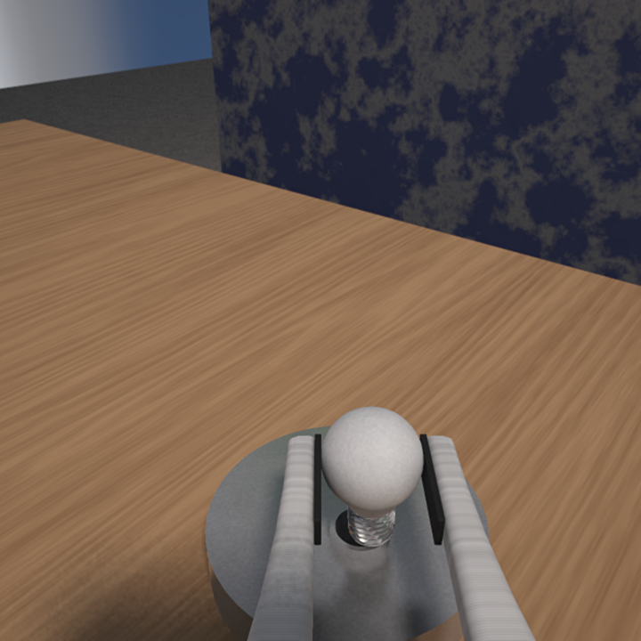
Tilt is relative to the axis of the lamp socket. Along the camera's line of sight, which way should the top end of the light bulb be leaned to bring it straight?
Away from the camera
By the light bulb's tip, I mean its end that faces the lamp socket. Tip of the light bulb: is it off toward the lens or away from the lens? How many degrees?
Away from the lens, 6.7°
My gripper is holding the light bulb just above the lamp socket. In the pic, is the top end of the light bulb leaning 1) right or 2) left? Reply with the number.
2
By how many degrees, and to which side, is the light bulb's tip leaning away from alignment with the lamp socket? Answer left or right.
1.9 degrees, right
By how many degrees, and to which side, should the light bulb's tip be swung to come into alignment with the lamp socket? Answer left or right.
1.9 degrees, left
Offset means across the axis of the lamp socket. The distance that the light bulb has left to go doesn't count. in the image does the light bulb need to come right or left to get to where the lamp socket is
left
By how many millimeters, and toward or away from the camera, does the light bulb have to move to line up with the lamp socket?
2 mm away from the camera.
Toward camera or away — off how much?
2 mm toward the camera.
